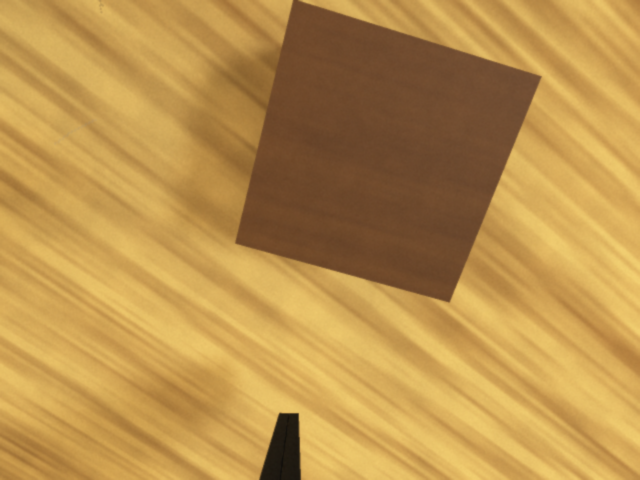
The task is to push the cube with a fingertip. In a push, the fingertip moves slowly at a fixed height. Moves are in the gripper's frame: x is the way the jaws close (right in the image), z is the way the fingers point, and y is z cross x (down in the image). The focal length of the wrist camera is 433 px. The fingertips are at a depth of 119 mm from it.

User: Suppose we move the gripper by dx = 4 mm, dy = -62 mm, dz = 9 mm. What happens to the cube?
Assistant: It slides, and turns clockwise by about 20° (seen from above).

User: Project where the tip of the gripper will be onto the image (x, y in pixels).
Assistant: [301, 205]

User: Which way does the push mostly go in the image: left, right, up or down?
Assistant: up

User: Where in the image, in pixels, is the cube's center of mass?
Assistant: [368, 153]

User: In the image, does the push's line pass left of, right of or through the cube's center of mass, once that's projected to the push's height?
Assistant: Left of it

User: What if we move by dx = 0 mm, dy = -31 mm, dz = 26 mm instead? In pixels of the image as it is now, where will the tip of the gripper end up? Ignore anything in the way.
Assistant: [294, 284]

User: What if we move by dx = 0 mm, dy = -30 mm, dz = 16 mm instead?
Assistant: [292, 304]
